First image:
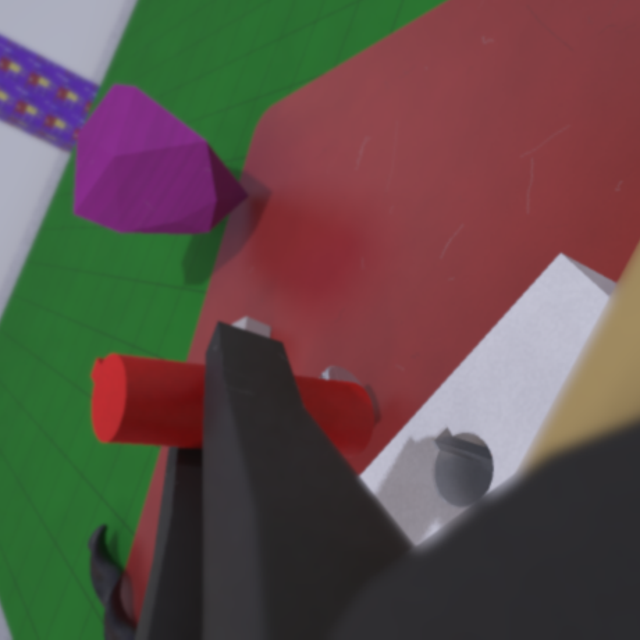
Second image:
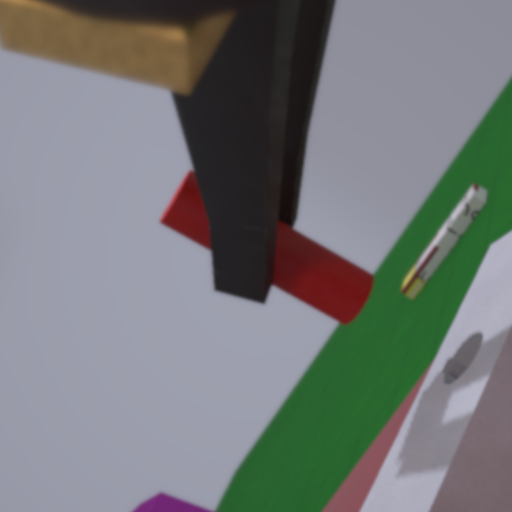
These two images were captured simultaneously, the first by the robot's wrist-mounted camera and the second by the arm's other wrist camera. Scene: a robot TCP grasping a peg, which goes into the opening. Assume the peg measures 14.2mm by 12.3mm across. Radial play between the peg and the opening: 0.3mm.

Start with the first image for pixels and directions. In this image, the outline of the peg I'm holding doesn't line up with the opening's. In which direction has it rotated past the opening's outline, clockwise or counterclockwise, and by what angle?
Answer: Counterclockwise, 11°.
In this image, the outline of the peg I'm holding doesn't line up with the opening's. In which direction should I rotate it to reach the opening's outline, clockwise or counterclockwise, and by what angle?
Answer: Clockwise, 11°.
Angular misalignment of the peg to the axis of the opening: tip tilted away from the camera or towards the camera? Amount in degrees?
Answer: 0°
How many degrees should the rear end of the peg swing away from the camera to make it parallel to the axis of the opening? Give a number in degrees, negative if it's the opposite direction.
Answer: 0
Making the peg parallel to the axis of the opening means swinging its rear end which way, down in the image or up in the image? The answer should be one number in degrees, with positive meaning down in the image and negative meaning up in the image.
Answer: -10
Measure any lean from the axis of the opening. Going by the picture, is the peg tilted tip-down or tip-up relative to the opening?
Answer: tip-up
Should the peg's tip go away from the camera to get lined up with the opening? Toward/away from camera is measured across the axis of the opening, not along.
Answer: No
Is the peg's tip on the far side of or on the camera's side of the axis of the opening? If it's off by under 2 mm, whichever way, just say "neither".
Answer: Far side
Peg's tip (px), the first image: (349,419)
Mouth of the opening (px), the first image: (461,468)
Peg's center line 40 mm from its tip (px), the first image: (130,399)
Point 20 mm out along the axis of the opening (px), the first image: (379,443)
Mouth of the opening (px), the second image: (462,357)
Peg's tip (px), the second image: (357,299)
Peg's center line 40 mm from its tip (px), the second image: (189,204)
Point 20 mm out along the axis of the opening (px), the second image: (382,302)
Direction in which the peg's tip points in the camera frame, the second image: [0.86, 0.48, 0.19]
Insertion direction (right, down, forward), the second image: [0.82, 0.56, 0.05]
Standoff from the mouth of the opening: 0.0242 m
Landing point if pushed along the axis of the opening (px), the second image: (451,363)
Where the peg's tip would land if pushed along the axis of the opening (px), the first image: (448,451)
